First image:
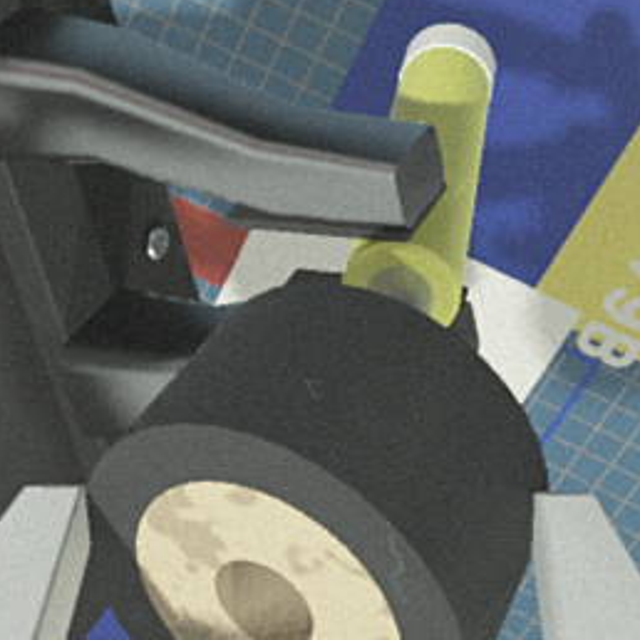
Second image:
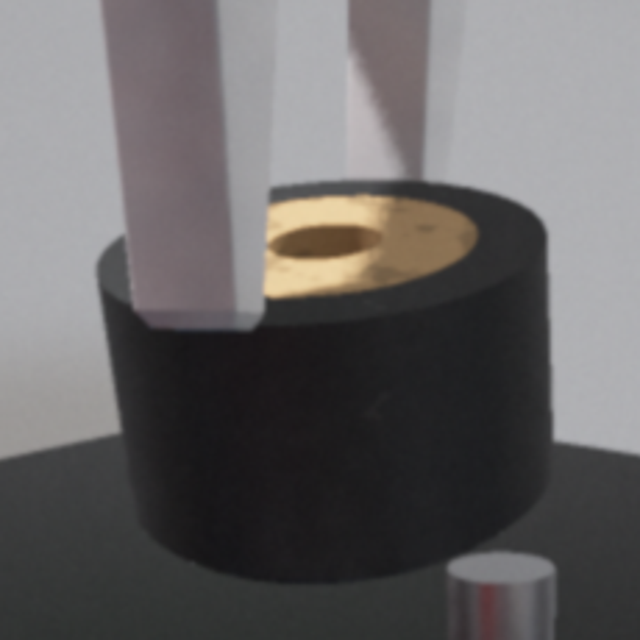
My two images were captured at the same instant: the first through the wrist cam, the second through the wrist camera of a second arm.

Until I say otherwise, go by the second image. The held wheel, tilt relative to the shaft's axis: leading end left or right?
Right

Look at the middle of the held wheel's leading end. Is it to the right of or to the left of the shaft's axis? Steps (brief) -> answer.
Leading end at [346, 475], shaft at [500, 567]
Gap along the axis ≈ 5.5 mm
Pushed straight on, it lands at [347, 549]
Its miss has a component of 153.0 px left
Scale that way ≈ 14.0 px/mm
Offset = 153.0 / 14.0 = 10.9 mm
Answer: Left

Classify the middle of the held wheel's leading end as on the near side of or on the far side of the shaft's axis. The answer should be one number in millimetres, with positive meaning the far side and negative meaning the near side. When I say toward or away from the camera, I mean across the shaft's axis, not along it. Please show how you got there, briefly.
The second image: leading end at [346, 475], shaft at [500, 567]
The first image: leading end at [372, 437], shaft at [355, 497]
Let g be the gap along the axis, d the offset away from the second image's camera, and s the offset to the right in the second image
s ≈ -10.9 mm
In the second image it looks 6.6 mm out along the axis: 0.96 g + 0.28 d + 0.02 s = 6.6
In the first image it looks 0.3 mm across the axis (right is positive): 0.91 d + 0.42 s = 0.3
Solving: g = 5.5 mm, d = 5.4 mm
Answer: +5.4

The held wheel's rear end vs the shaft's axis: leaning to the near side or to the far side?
Near side
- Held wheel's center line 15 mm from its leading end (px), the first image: [284, 573]
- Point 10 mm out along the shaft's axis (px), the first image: [336, 586]
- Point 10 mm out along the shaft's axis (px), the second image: [500, 426]
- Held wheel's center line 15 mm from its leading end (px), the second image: [329, 282]
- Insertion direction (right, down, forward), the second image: [0.00, 1.00, 0.09]
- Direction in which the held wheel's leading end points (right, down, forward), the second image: [0.04, 0.93, 0.36]
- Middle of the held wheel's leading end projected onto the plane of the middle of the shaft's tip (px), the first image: [381, 392]
